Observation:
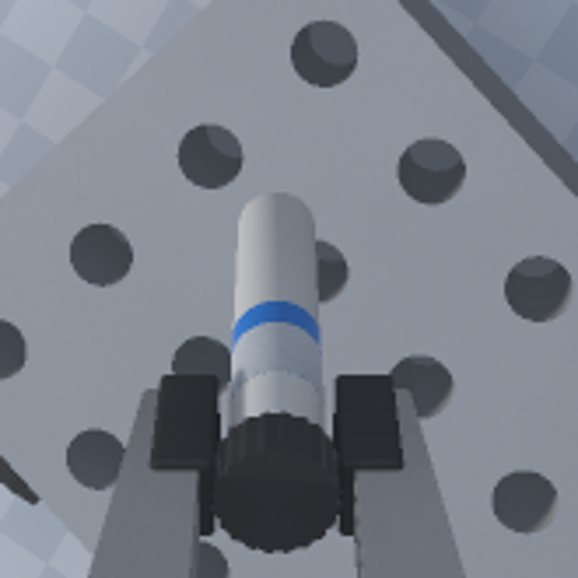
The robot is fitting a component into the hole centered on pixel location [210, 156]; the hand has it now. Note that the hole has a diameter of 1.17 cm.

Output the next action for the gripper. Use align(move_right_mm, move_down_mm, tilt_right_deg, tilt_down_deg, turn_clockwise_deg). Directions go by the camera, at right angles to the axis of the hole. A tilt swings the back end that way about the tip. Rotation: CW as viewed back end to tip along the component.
align(-17.8, -0.5, -8, -15, 0)
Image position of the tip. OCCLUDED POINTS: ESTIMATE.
(276, 222)
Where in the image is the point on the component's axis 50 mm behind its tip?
(276, 442)
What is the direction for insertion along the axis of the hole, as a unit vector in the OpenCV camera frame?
[0.14, -0.13, 0.98]
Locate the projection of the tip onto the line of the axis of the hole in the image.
(157, 214)
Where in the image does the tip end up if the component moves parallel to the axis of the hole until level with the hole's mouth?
(310, 162)
